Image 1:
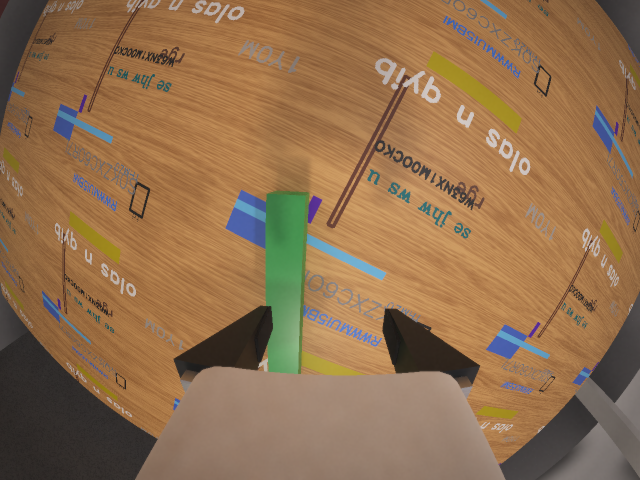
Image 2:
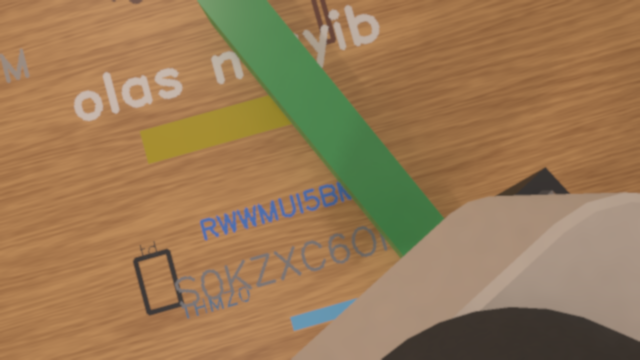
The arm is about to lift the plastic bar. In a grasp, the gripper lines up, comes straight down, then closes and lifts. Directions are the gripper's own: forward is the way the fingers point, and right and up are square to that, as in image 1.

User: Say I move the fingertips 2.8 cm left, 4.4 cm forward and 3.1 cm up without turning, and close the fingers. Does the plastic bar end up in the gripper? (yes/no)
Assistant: yes
